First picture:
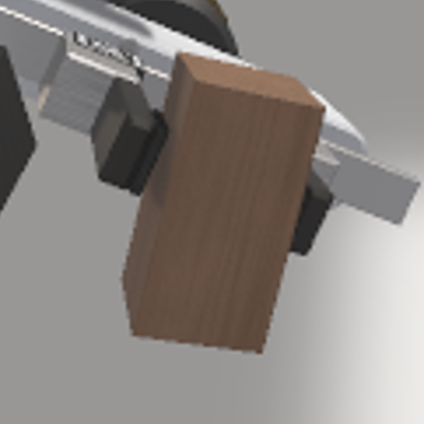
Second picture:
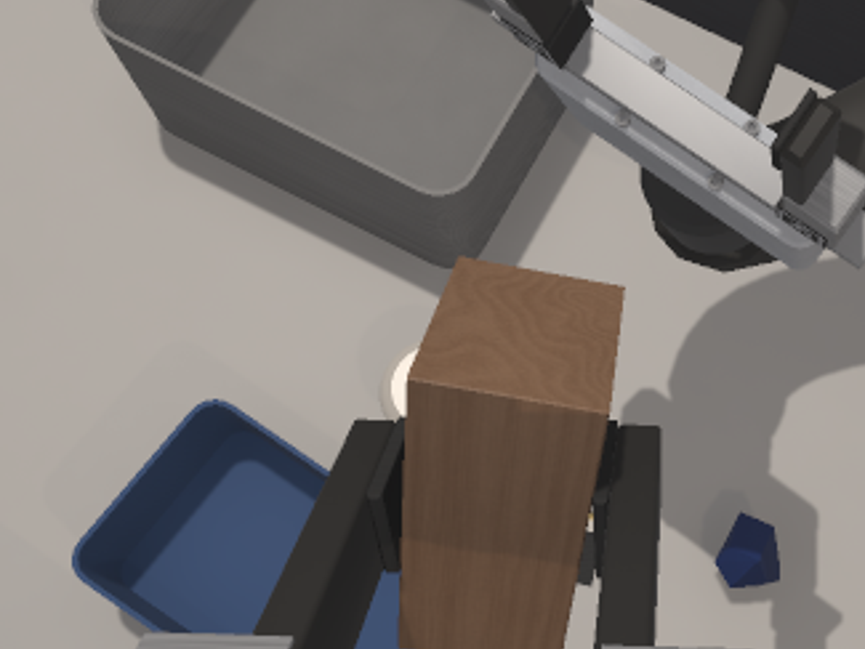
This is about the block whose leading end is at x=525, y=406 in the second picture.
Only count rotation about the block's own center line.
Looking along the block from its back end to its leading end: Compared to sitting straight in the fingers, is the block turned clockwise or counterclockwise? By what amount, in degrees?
clockwise, 11°

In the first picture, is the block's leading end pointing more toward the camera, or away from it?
toward
